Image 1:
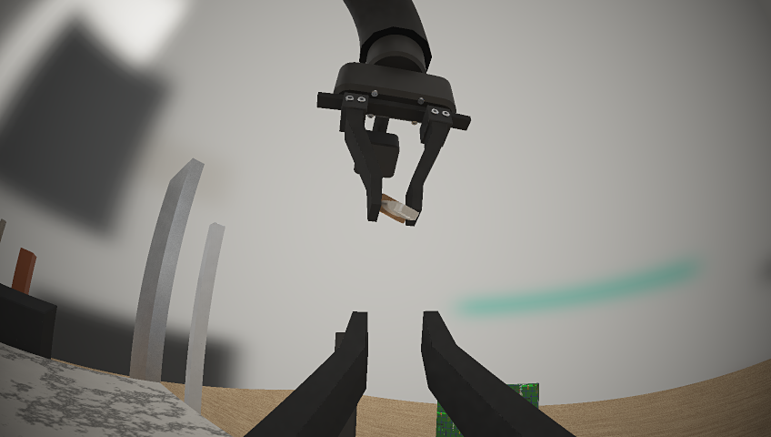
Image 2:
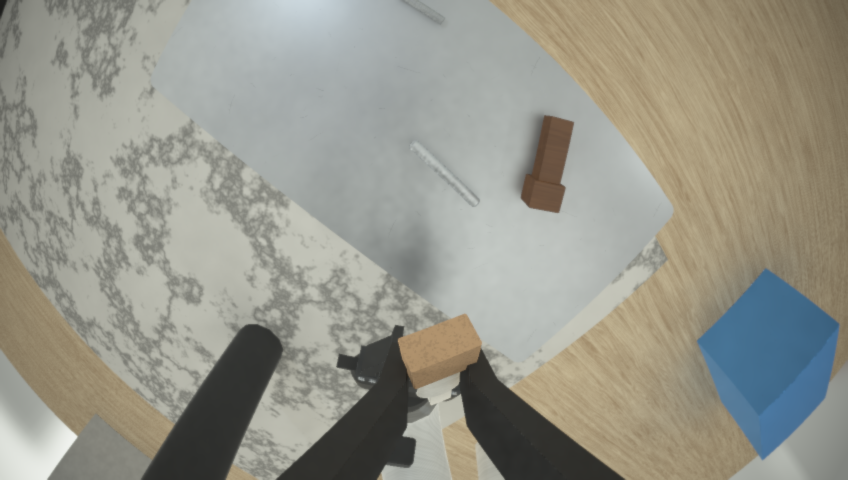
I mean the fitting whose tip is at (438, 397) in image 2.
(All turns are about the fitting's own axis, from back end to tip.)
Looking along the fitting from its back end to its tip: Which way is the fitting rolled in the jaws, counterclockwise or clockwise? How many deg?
21° counterclockwise
